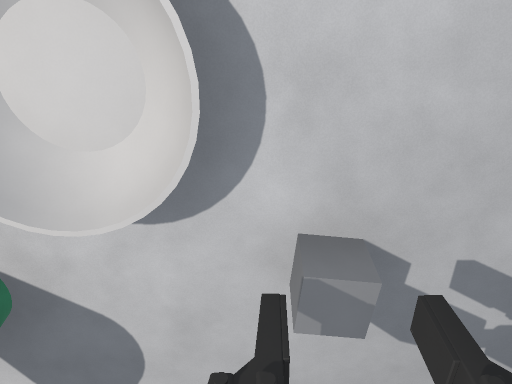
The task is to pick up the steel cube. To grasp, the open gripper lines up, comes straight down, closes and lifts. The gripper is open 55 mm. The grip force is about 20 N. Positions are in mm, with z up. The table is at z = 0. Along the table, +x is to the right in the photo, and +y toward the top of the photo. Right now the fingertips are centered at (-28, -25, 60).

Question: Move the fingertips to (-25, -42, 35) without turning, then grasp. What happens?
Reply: It's held firmly, and lifts cleanly.

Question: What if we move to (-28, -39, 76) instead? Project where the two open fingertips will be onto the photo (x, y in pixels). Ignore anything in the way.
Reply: (285, 365) and (421, 367)

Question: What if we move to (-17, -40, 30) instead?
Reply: (302, 289) and (407, 290)
